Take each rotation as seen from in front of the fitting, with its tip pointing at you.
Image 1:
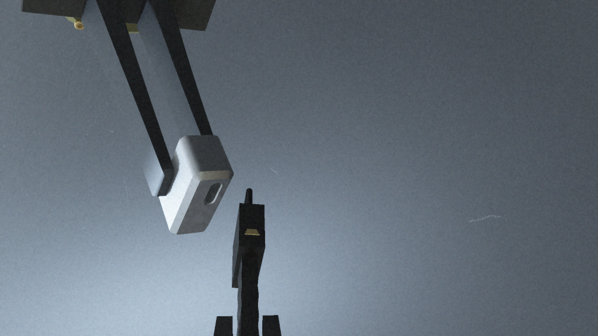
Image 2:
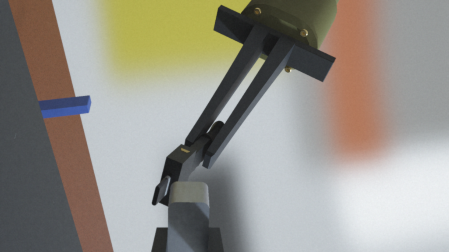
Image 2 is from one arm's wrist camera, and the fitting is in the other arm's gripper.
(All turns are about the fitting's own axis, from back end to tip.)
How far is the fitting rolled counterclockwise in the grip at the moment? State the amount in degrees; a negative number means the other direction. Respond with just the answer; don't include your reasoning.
6
